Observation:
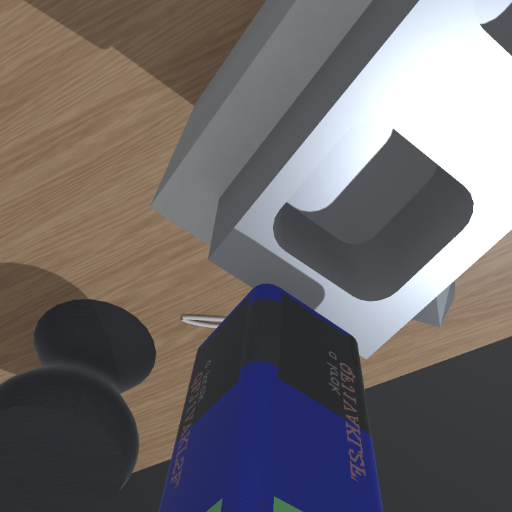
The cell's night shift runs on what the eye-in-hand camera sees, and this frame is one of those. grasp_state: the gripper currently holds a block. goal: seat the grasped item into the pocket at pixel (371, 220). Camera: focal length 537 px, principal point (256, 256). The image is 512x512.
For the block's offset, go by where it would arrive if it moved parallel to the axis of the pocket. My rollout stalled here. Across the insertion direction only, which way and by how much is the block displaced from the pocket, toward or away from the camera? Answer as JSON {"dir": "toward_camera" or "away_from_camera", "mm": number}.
{"dir": "away_from_camera", "mm": 22.2}
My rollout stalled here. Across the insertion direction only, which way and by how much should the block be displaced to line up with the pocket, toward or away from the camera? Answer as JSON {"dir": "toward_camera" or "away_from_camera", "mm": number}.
{"dir": "toward_camera", "mm": 22.2}
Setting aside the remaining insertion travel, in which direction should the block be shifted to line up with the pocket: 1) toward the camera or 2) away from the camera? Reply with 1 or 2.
1
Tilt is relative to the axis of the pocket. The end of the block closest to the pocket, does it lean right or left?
It leans right.
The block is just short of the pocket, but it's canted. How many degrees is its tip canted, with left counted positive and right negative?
-3°
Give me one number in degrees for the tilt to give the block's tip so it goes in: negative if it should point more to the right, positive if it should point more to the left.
+3°
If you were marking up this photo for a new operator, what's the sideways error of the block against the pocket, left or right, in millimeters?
Left, 25.7 mm
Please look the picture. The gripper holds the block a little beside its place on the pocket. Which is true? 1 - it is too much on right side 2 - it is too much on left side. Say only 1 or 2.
2
